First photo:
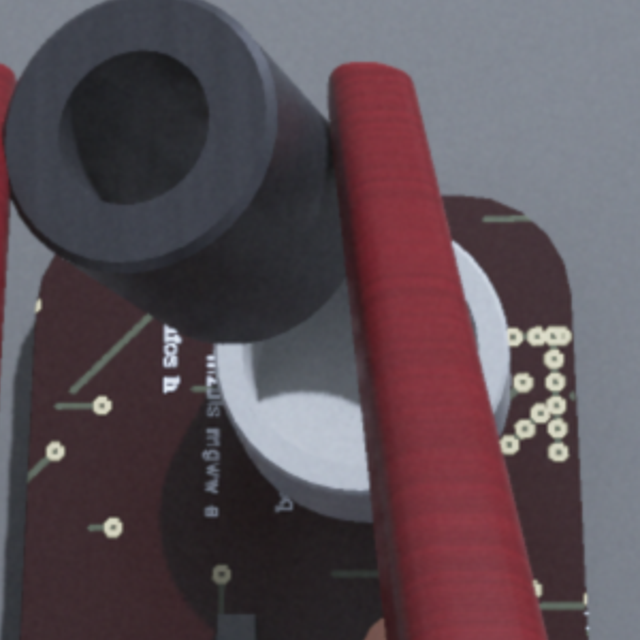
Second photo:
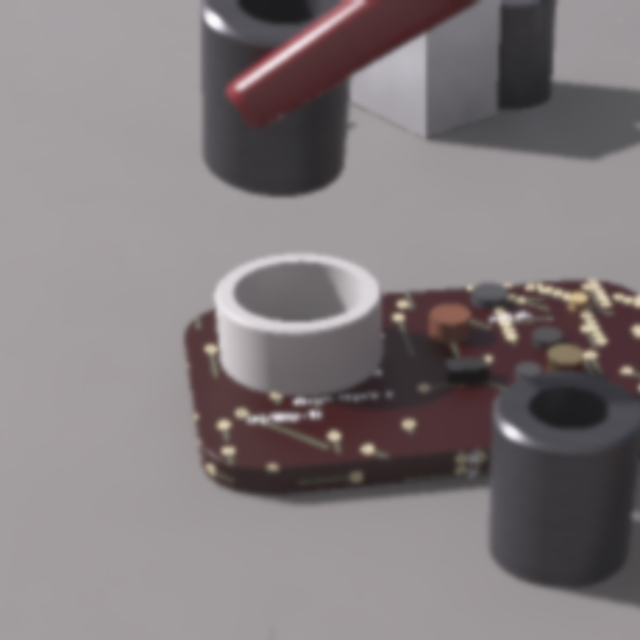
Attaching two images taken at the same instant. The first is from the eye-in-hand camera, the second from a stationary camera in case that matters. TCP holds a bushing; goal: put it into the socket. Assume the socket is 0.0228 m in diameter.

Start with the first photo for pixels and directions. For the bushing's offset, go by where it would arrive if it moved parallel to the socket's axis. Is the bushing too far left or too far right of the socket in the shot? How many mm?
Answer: Left, 7 mm
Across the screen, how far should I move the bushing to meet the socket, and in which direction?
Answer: 7 mm to the right
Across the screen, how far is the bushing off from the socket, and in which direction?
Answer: 7 mm to the left
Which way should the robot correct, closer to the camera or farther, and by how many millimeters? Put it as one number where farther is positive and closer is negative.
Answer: -6 mm
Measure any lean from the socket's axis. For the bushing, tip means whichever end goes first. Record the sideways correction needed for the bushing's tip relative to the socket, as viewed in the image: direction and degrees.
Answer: Left, 12°
